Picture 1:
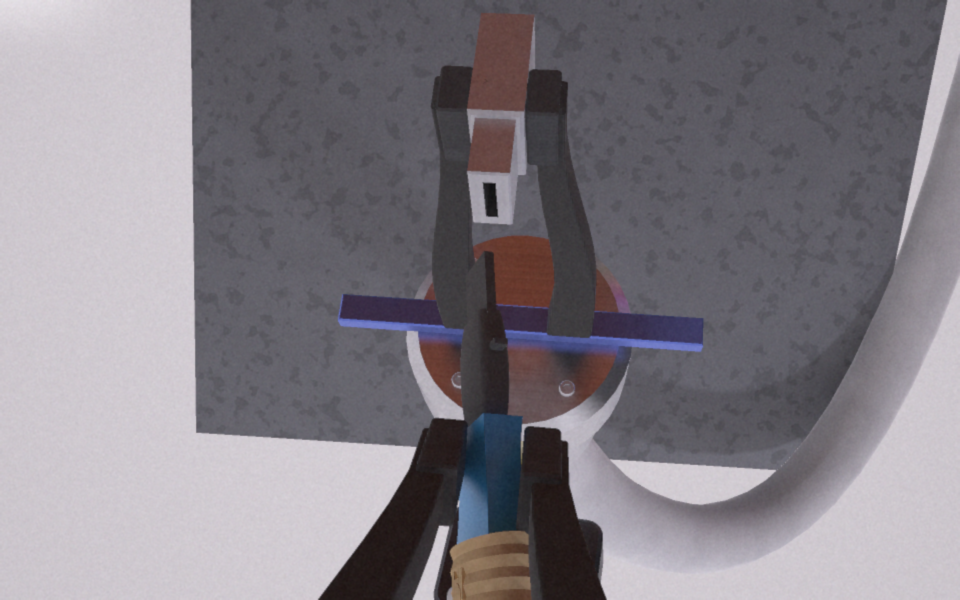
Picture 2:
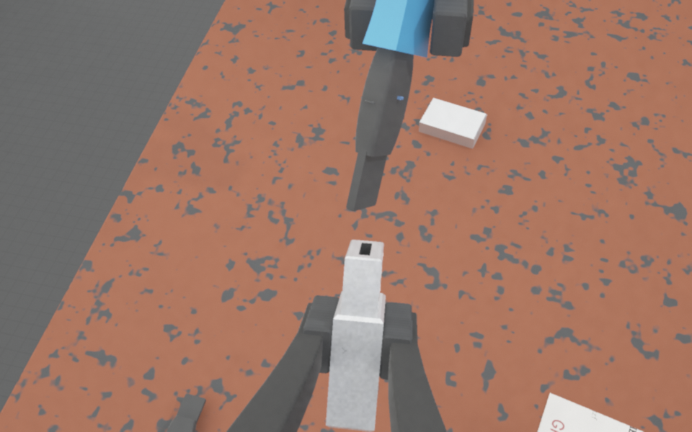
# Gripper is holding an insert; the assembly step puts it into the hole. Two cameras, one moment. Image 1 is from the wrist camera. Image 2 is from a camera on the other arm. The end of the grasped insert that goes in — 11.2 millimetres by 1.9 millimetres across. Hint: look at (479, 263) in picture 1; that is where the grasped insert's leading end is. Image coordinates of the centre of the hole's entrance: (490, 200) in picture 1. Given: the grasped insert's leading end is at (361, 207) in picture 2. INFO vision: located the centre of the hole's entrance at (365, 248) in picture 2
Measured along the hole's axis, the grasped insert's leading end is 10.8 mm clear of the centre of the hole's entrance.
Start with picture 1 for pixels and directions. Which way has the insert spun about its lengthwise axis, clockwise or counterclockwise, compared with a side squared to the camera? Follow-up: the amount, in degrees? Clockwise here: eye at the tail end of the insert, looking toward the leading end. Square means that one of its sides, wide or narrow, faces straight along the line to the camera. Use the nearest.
20 degrees clockwise
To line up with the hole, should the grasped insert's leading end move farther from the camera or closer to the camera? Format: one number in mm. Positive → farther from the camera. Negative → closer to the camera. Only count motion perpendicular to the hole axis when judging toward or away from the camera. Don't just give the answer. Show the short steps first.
Picture 1: leading end at (479, 263), hole at (490, 200)
Picture 2: leading end at (361, 207), hole at (365, 248)
Let g be the gap along the axis, d the offset away from picture 1's camera, and s the offset to the right in picture 1
s ≈ -0.7 mm
In picture 1 it looks 12.6 mm out along the axis: 0.83 g + 0.56 d = 12.6
In picture 2 it looks 9.0 mm out along the axis: 0.97 g - 0.23 d - 0.04 s = 9.0
Solving: g = 10.8 mm, d = 6.5 mm
Answer: -6.5
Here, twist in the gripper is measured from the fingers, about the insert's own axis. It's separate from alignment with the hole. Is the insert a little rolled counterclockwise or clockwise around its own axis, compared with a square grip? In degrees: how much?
20 degrees clockwise
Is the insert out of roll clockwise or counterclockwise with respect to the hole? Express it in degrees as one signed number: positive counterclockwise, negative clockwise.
-23
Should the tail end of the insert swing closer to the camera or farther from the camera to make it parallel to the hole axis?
Closer
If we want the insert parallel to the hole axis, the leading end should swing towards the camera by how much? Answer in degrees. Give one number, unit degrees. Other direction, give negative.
-2
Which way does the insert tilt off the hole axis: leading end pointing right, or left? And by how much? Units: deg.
9 degrees left
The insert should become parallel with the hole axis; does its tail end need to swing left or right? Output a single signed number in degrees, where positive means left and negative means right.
9
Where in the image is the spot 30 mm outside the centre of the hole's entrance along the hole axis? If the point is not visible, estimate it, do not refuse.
(473, 337)
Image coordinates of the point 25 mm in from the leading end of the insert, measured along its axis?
(484, 383)
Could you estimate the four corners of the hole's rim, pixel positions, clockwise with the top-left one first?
(482, 182), (495, 182), (498, 217), (485, 216)
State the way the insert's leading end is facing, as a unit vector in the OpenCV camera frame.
[-0.04, -0.90, 0.43]
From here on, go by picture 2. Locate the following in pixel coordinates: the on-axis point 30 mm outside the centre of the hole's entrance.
(375, 117)
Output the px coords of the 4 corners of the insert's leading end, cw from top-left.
(346, 208), (368, 203), (375, 205), (353, 211)
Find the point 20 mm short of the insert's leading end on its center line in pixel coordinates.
(381, 117)
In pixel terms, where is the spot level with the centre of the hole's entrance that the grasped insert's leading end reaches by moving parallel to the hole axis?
(357, 255)
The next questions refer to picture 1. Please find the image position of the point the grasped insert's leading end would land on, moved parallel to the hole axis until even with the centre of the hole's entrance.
(485, 217)
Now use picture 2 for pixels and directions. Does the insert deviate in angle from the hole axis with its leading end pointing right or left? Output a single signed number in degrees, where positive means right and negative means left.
-8
